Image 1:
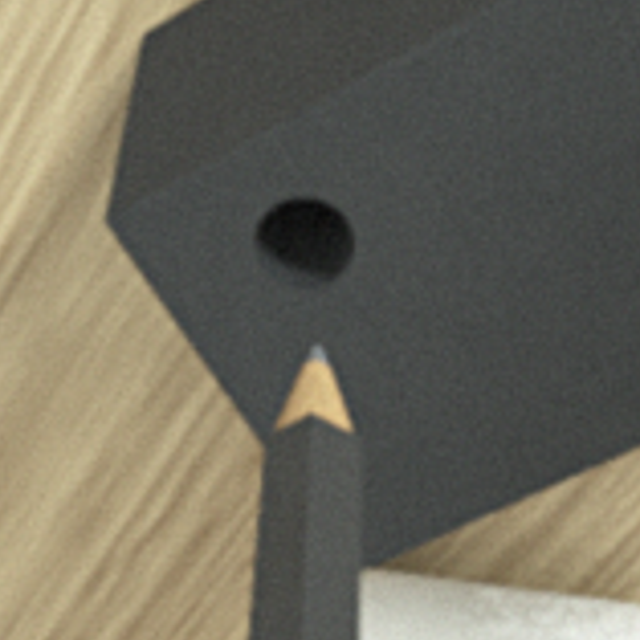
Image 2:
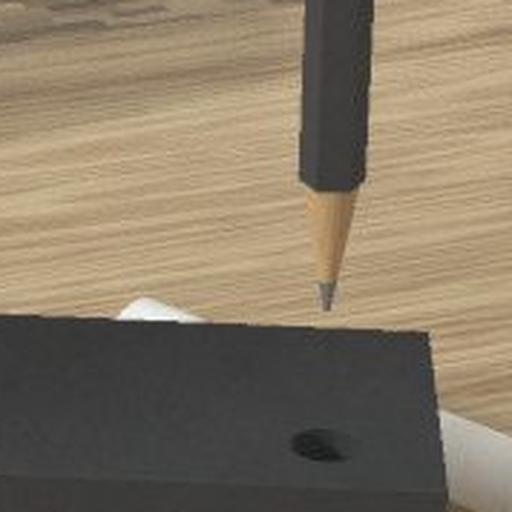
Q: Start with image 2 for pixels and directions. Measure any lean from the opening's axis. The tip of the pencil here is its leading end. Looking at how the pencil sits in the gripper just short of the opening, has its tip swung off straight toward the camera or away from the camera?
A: Its tip has swung 3.8° away from the camera.
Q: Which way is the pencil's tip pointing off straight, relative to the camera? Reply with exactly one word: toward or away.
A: away
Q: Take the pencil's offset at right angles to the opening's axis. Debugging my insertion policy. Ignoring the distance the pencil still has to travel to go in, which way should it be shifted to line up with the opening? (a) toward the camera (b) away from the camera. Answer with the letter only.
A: a
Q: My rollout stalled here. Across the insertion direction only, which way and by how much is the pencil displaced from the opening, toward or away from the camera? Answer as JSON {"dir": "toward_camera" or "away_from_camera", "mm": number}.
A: {"dir": "away_from_camera", "mm": 0.8}
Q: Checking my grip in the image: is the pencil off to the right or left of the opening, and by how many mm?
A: Left, 1.3 mm
